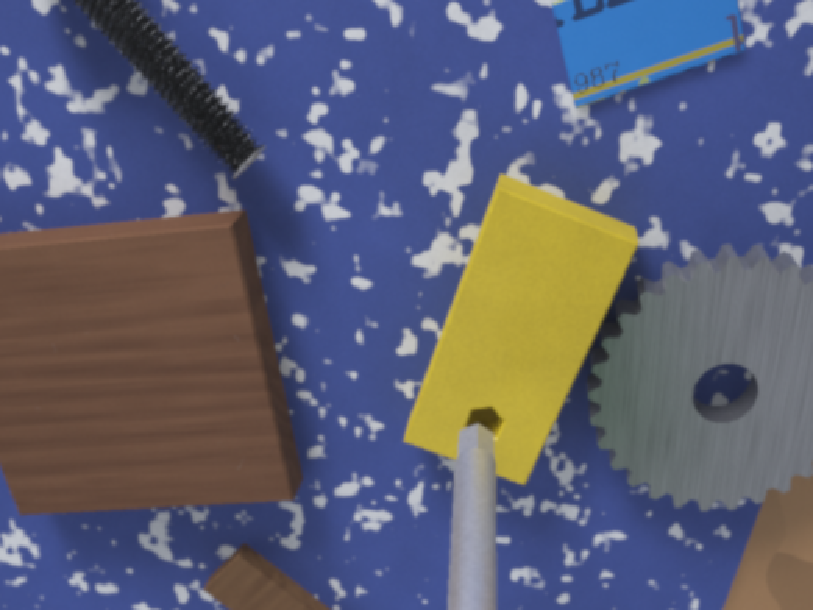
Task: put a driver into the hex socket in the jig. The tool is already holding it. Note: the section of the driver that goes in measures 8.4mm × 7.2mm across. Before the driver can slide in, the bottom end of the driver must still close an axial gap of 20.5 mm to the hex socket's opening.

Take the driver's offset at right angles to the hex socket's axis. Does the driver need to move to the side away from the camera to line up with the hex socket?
Yes

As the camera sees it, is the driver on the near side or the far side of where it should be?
the near side

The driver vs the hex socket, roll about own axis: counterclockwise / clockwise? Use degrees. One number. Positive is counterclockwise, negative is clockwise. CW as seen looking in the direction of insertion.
15

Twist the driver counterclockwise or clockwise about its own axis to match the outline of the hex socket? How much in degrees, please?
clockwise, 15°

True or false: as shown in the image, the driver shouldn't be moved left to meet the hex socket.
True

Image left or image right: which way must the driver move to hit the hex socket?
Image right

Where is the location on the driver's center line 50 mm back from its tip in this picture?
[472, 593]

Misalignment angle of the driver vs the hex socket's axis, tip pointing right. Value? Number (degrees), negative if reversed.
-3

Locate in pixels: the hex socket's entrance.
[484, 424]

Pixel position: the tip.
[475, 439]

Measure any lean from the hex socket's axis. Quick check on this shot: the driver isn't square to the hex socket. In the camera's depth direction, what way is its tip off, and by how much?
Toward the camera, 5°

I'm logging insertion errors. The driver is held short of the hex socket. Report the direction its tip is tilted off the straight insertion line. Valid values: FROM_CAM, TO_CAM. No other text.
TO_CAM

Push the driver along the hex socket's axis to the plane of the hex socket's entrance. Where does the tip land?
[481, 399]

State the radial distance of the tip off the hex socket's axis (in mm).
6 mm
